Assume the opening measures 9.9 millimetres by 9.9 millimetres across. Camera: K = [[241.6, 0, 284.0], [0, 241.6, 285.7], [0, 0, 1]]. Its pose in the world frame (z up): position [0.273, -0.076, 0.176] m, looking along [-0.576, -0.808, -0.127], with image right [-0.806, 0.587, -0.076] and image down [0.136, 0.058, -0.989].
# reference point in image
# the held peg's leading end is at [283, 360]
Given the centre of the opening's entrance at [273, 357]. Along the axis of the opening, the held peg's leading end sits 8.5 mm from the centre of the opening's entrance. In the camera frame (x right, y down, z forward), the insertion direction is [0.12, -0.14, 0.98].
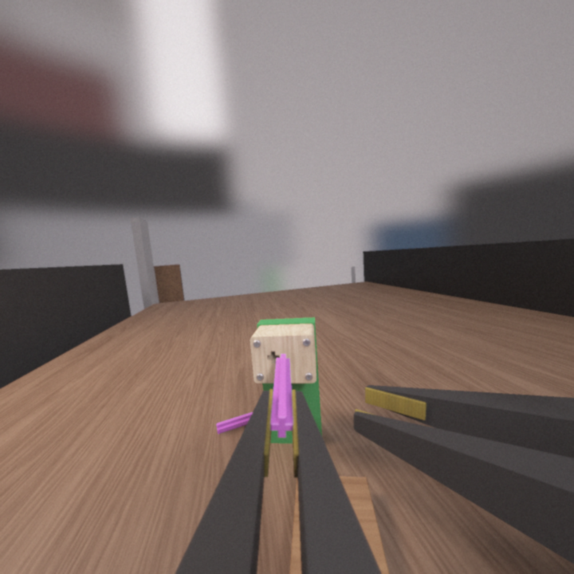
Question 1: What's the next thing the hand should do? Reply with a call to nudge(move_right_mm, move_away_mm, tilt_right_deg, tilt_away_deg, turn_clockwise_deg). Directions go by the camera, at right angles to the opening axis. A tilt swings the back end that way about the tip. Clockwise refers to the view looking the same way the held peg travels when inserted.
nudge(-7.6, 4.8, -6, 5, -5)
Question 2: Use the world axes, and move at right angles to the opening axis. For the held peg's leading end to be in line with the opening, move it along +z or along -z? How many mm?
-z, 1.5 mm
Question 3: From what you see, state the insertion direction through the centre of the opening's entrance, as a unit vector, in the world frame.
[-0.68, -0.73, 0.00]
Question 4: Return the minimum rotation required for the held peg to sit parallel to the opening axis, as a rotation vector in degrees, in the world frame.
[-2, 2, -7]
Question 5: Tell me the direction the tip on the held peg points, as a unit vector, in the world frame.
[-0.59, -0.81, -0.04]
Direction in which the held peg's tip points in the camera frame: [0.00, -0.09, 1.00]
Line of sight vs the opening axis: 26.1°
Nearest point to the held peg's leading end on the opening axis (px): [271, 362]
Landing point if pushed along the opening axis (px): [284, 355]
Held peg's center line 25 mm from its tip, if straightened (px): [278, 377]
